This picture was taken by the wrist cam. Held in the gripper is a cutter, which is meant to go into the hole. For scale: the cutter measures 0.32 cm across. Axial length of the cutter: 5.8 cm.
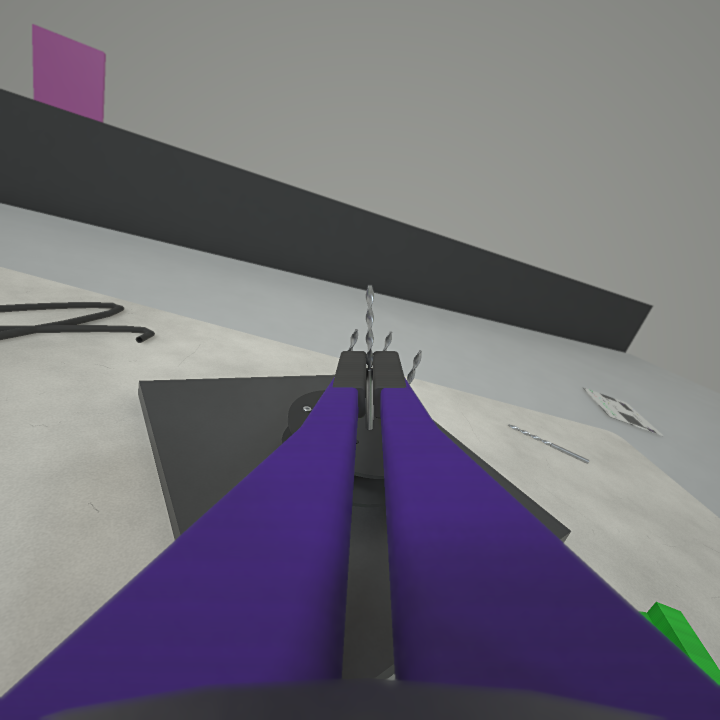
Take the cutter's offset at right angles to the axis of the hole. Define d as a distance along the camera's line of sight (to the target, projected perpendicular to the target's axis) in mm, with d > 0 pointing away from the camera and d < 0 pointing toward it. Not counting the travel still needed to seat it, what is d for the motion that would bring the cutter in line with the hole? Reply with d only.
3.9
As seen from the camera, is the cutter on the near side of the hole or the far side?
near
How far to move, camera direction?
3.9 mm away from the camera.
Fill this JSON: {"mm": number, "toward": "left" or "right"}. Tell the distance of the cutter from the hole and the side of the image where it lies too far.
{"mm": 4.1, "toward": "right"}
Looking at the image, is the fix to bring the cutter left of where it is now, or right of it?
The fix is to bring it left.
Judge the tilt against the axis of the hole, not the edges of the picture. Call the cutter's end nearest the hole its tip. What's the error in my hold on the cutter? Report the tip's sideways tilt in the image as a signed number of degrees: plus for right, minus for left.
17.0°
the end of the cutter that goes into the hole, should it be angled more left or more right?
left
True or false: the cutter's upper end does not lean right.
true
